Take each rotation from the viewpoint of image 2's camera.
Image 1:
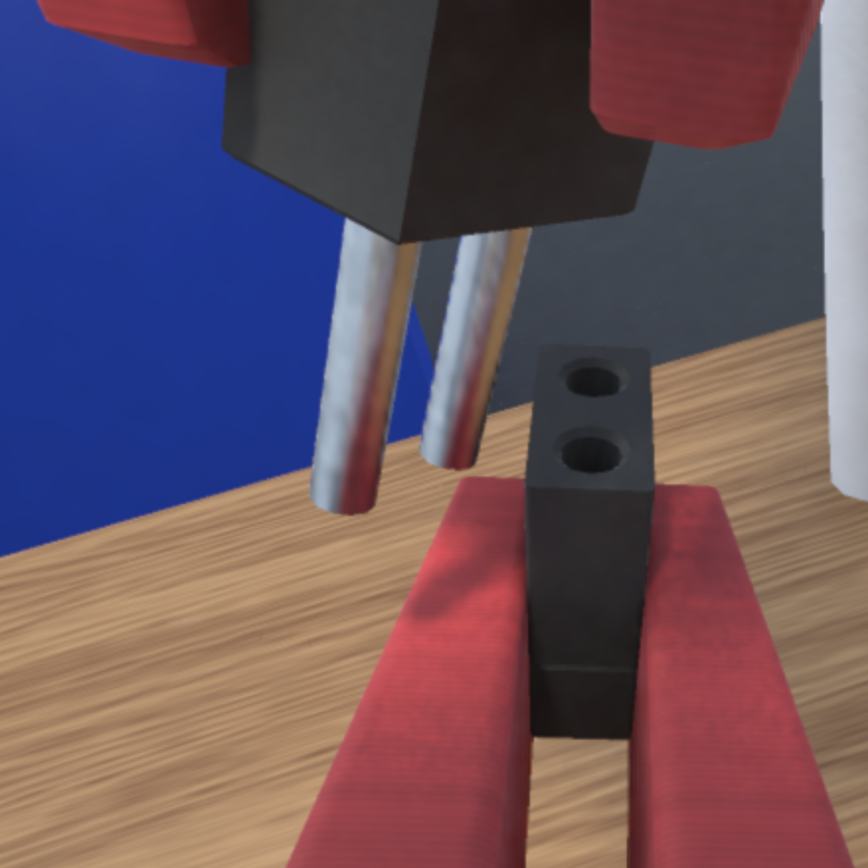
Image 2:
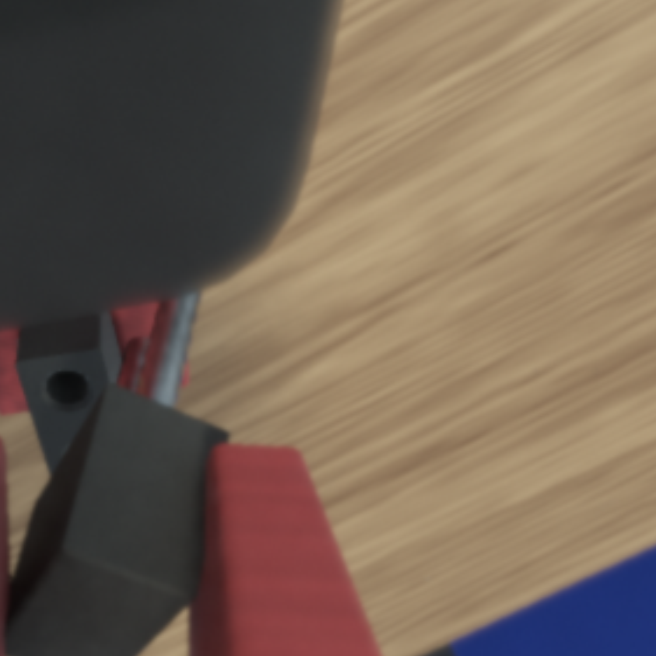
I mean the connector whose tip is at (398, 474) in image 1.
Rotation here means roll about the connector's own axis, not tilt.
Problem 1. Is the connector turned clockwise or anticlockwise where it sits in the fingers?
Clockwise
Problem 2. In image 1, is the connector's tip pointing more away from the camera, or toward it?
Away
